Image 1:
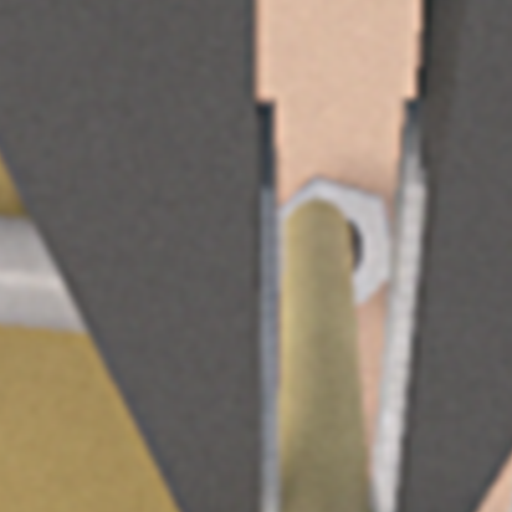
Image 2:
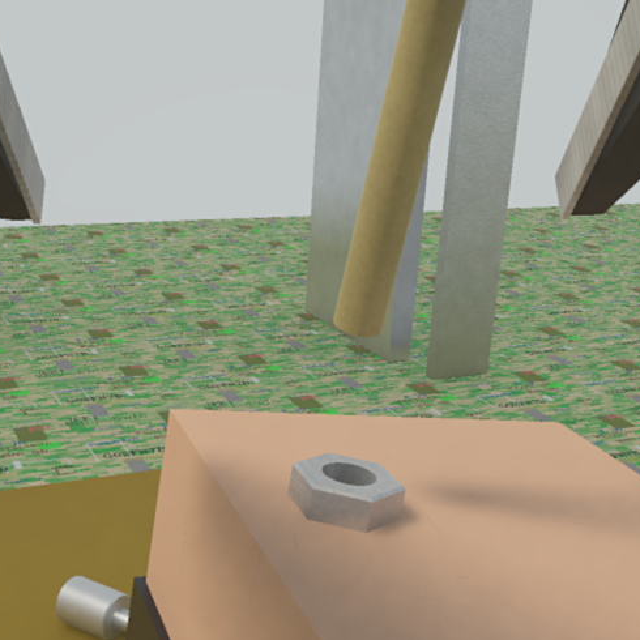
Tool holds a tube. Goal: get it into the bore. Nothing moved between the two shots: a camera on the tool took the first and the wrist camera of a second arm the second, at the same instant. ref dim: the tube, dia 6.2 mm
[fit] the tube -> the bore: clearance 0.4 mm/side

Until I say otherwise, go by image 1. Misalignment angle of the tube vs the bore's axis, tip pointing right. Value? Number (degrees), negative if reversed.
0.4

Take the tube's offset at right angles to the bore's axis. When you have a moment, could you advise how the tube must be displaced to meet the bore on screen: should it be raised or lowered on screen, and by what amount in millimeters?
Lowered, 3 mm

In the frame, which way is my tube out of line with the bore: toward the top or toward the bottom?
top

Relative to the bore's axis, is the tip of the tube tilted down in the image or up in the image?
Up

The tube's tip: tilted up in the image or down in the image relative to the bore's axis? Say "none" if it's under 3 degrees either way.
Up
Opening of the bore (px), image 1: (330, 249)
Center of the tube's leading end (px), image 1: (316, 231)
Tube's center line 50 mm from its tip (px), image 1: (322, 438)
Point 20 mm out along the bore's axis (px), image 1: (335, 265)
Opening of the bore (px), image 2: (349, 473)
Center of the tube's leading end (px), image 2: (357, 325)
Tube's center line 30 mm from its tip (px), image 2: (415, 87)
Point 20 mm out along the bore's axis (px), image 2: (378, 323)
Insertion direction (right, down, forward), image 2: [-0.15, 0.95, 0.28]
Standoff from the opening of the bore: 19 mm
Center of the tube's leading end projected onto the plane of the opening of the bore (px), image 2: (331, 463)
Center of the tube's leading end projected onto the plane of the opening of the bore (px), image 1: (313, 219)

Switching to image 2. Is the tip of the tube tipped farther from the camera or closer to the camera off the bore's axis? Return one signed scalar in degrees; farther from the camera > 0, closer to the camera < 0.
12.3
